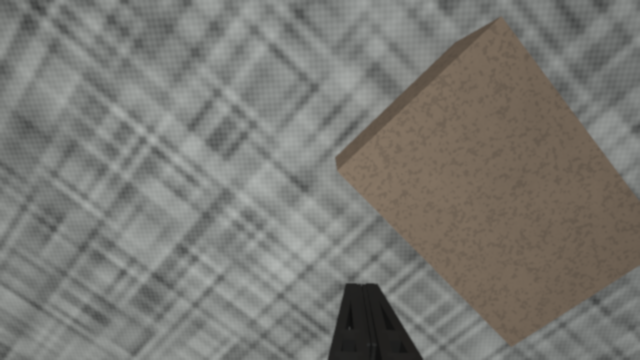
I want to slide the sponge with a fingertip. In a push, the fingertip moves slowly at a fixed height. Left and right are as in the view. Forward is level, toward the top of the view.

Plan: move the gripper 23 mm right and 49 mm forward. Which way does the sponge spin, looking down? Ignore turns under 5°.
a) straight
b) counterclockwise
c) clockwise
c
